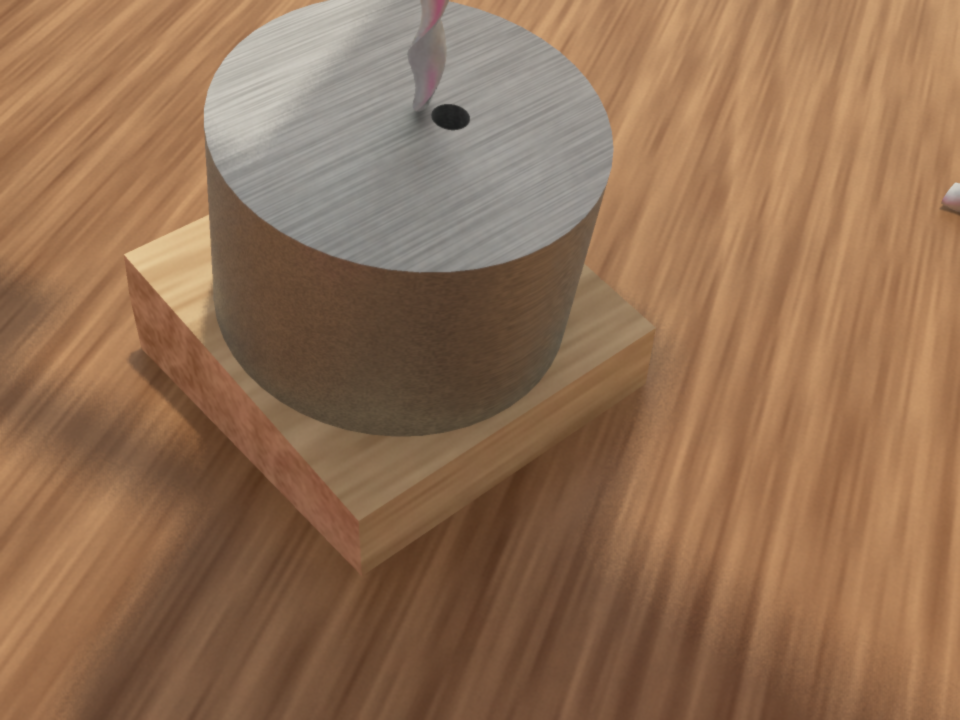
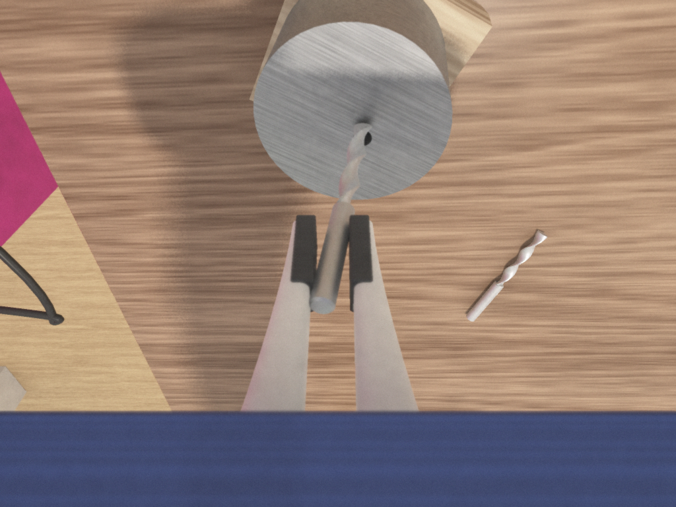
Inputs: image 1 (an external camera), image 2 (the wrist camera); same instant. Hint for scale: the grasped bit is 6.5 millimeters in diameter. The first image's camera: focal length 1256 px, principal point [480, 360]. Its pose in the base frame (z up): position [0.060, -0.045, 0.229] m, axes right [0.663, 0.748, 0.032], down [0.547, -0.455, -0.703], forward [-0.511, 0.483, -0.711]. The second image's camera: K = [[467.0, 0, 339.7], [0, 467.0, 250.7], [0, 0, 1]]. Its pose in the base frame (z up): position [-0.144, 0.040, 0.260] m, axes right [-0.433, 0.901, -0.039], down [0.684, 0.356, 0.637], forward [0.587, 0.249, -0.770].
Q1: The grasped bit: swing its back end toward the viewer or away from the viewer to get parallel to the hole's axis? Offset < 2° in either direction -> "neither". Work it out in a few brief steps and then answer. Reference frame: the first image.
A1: If it were straight, the grasped bit would be seen about 50° from end-on
It's seen about 47° from end-on
Its back end leans 50 - 47 = 3° toward the viewer, so its leading end points away from the viewer
Answer: Away

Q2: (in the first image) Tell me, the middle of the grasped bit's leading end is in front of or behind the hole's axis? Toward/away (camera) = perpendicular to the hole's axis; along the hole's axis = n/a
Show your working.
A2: The first image: leading end at [422, 99], hole at [450, 117]
The second image: leading end at [362, 126], hole at [362, 137]
Let g be the gap along the axis, d the offset away from the first image's camera, and s the offset to the right in the first image
s ≈ -5.2 mm
In the first image it looks 2.3 mm out along the axis: 0.76 g + 0.65 d + 0.01 s = 2.3
In the second image it looks -0.4 mm across the axis (right is positive): 0.91 d + 0.41 s = -0.4
Solving: g = 1.5 mm, d = 1.9 mm
Answer: Behind

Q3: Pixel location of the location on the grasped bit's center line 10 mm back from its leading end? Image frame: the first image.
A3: [426, 54]

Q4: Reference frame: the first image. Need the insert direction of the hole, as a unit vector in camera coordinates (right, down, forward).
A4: [-0.13, 0.61, 0.78]

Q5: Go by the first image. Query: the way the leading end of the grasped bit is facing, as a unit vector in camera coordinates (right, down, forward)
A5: [-0.11, 0.58, 0.81]

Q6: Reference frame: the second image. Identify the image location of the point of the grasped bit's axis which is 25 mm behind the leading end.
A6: [352, 170]

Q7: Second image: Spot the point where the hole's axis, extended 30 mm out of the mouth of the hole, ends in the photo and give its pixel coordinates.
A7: [355, 191]

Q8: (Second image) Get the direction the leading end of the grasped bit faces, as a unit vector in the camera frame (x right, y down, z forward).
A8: [0.16, -0.72, 0.67]

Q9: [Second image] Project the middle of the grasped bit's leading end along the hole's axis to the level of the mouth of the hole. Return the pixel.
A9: [363, 124]

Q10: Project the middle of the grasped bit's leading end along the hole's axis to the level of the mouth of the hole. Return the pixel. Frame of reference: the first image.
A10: [421, 105]
